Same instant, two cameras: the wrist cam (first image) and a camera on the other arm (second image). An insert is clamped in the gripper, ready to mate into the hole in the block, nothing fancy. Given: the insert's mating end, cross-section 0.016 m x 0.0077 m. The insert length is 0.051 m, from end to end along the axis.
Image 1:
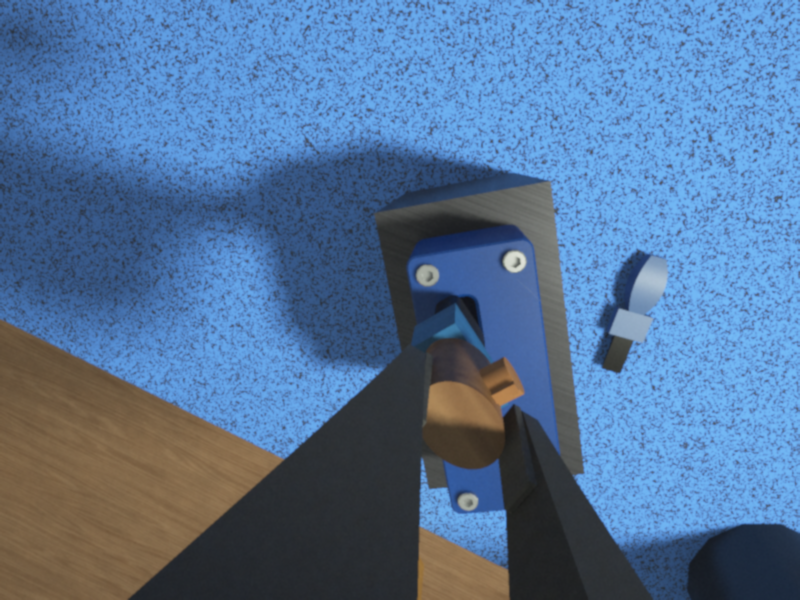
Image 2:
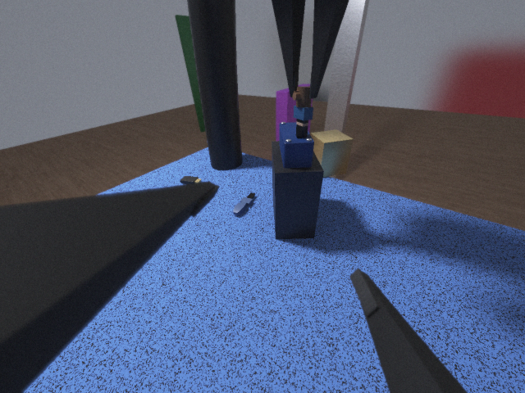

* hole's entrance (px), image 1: (464, 325)
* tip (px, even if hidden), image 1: (459, 321)
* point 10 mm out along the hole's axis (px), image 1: (464, 337)
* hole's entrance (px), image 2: (300, 136)
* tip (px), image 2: (301, 136)
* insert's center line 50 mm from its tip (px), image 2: (304, 88)
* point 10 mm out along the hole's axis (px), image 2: (300, 127)
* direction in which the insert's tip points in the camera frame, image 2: [0.03, 0.86, 0.52]
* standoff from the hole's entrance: 0.001 m
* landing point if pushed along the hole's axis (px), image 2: (301, 136)
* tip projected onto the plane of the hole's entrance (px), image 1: (459, 320)

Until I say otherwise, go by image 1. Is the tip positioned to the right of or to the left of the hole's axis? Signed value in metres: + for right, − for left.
-0.001

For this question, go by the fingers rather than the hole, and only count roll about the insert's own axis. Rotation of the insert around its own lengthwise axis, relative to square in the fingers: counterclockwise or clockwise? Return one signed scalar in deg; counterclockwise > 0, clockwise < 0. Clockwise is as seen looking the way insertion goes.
-26

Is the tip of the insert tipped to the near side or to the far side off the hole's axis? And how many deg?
near side, 4 deg

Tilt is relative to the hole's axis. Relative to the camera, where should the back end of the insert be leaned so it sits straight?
Toward the camera

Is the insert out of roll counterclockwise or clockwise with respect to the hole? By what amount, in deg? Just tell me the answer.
counterclockwise, 22 deg

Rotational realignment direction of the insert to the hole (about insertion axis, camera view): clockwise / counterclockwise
clockwise

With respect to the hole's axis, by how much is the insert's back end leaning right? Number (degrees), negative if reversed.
0

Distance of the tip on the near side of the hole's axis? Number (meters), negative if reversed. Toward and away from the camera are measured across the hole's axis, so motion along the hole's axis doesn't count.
+0.002
